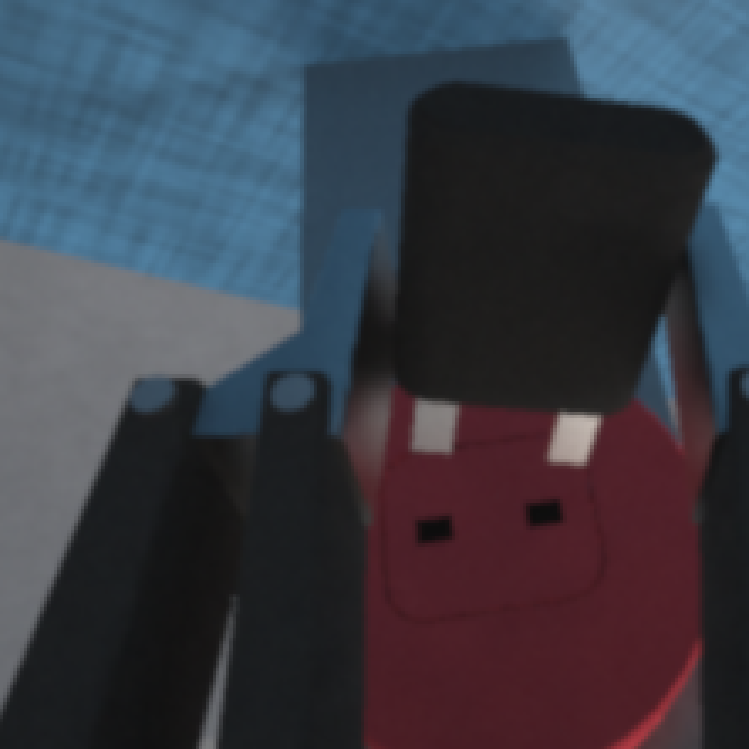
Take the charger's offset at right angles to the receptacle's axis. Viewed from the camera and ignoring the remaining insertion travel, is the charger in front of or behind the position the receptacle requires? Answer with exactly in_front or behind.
in_front

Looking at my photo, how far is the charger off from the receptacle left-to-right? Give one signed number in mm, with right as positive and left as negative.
+3 mm

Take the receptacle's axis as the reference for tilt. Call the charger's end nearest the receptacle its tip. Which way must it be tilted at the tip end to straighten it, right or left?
right

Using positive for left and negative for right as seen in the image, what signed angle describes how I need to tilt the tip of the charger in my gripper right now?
-10.6°

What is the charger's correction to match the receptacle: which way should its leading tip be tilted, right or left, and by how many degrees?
Right, 10.6 degrees

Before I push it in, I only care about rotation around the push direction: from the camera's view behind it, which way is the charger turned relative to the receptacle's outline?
Clockwise

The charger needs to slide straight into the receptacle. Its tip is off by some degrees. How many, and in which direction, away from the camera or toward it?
11.0 degrees, toward the camera.
